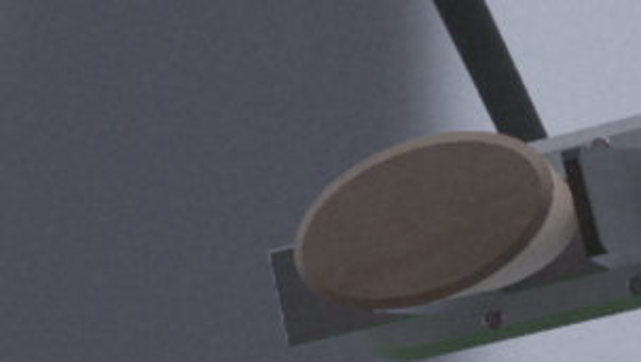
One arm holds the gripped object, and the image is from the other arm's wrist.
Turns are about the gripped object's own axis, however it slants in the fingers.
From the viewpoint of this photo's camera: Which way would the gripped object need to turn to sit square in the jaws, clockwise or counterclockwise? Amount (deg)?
6° clockwise
